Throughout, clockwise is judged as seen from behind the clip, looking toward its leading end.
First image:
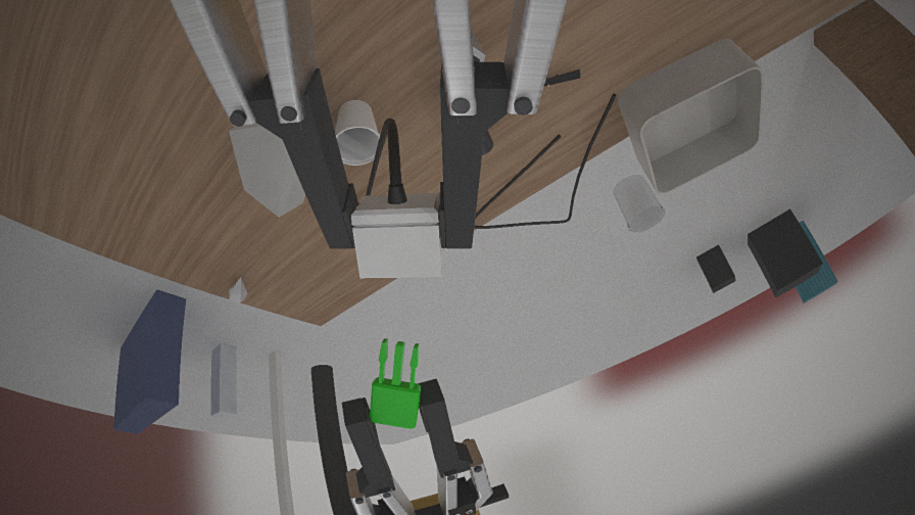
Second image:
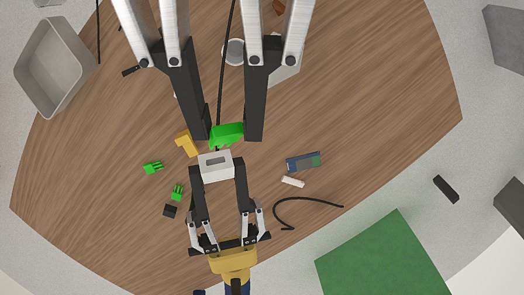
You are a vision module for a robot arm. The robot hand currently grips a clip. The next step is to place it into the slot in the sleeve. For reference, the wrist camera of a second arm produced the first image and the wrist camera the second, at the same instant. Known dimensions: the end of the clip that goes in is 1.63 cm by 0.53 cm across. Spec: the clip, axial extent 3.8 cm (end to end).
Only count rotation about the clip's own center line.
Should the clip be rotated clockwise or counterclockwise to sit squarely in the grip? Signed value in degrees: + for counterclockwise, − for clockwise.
-17
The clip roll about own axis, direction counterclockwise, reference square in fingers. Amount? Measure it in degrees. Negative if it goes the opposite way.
17
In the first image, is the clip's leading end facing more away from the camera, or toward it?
toward
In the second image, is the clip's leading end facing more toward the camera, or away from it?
away
